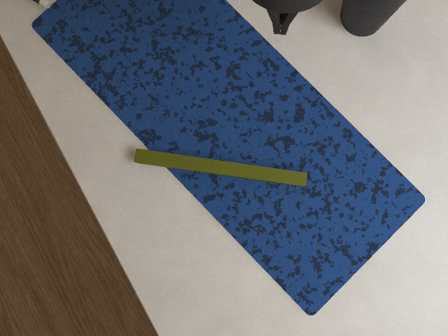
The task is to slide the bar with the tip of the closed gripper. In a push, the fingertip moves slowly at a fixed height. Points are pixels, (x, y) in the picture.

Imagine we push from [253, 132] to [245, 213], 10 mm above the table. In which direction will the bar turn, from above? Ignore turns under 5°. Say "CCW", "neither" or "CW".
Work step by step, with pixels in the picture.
In the picture, it goes mostly down.
The center of mass is at [221, 167].
The push's line passes right of the center of mass.
Pushing down, right of the center of mass, turns it clockwise.
Answer: CW
